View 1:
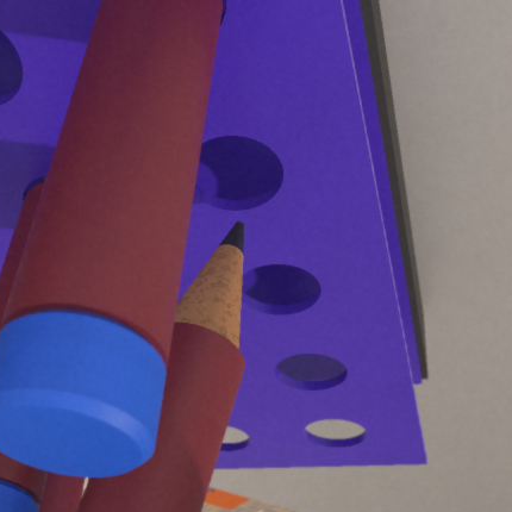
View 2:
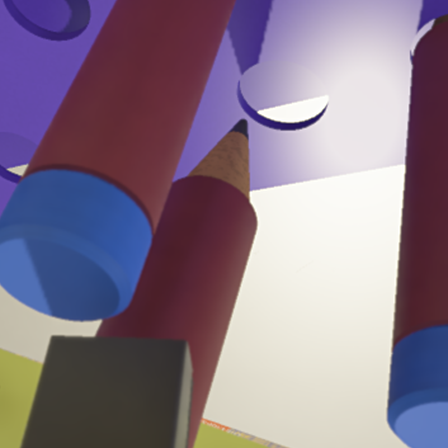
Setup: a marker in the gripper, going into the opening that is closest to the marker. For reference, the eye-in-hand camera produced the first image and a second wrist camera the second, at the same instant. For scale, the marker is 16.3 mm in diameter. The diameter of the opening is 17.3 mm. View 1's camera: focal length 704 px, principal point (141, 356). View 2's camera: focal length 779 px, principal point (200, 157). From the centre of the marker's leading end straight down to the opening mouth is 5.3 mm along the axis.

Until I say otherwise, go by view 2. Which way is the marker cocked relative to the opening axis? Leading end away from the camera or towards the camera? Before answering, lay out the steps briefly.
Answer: If it were straight, the marker would be seen about 44° from end-on
It's seen about 34° from end-on
Its rear end leans 44 - 34 = 10° towards the camera, so its leading end points away from the camera
Answer: Away
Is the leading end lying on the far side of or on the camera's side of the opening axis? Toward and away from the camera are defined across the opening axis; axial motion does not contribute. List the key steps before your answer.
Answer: View 2: leading end at (243, 122), opening at (281, 97)
View 1: leading end at (239, 224), opening at (233, 175)
Let g be the gap along the axis, d the offset away from view 2's camera, and s the offset to the right in view 2
s ≈ -5.7 mm
In view 2 it looks 6.2 mm out along the axis: 0.66 g + 0.75 d + 0.02 s = 6.2
In view 1 it looks 2.2 mm across the axis (right is positive): 0.97 d + 0.24 s = 2.2
Solving: g = 5.4 mm, d = 3.7 mm
Answer: Far side
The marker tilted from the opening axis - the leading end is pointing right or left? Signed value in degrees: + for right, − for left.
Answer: 2
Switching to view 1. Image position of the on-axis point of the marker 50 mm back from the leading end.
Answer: (151, 477)
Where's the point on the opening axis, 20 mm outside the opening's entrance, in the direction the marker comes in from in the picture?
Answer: (222, 264)
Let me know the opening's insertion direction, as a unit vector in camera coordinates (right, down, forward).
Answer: [0.15, -0.84, 0.52]
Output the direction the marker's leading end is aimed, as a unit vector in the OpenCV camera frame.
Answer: [0.32, -0.81, 0.49]
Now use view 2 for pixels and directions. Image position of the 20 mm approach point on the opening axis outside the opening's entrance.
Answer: (263, 173)
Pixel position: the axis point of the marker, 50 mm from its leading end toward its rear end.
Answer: (169, 316)
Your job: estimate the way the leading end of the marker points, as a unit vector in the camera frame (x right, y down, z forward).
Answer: [0.24, -0.57, 0.79]
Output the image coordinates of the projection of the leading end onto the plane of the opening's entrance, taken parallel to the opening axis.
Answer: (248, 103)
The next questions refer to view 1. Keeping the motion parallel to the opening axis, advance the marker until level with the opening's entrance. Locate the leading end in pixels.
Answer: (242, 202)
